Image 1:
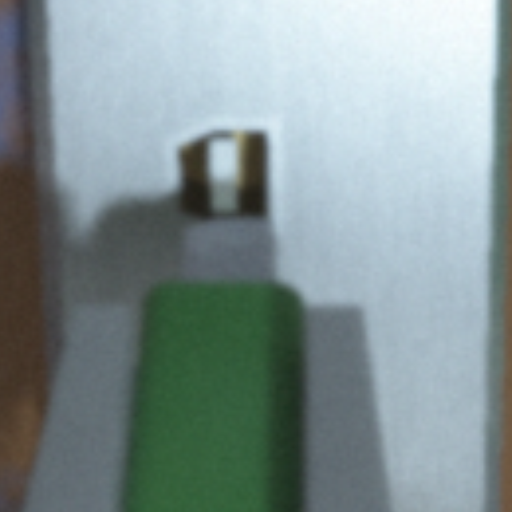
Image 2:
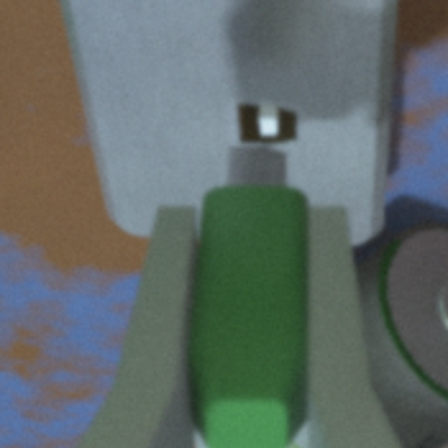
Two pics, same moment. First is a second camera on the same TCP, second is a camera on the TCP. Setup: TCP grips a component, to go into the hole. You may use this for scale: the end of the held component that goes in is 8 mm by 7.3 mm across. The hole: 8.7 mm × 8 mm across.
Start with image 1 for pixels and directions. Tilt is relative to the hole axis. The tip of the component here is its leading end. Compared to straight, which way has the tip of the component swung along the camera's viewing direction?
Toward the camera

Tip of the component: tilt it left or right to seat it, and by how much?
Left by 4°

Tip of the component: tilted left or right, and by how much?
Right by 4°

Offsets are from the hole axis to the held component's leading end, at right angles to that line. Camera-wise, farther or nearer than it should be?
Farther

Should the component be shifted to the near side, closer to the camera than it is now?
Yes

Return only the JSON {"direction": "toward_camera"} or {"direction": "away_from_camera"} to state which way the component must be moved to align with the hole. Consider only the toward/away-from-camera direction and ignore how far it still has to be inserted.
{"direction": "toward_camera"}
